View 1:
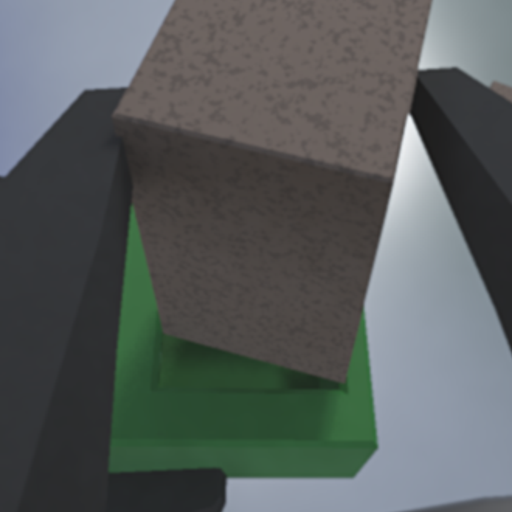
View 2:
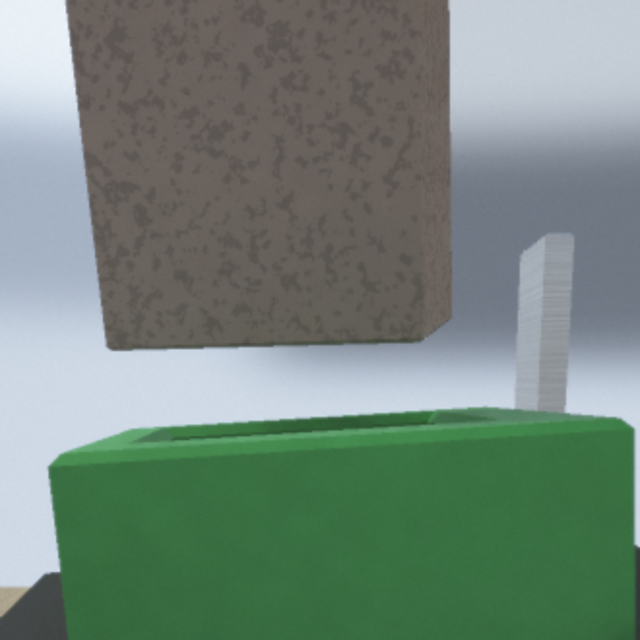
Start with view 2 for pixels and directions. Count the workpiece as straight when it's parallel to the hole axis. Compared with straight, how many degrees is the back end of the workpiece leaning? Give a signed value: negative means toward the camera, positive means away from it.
-7°

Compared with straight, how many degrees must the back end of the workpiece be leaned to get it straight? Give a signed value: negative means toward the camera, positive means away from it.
+7°

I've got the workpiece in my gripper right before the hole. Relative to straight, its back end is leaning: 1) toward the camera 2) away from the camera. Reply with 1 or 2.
1

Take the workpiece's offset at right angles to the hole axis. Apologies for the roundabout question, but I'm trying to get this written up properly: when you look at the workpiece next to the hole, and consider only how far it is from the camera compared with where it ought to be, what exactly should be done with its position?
Move it closer to the camera
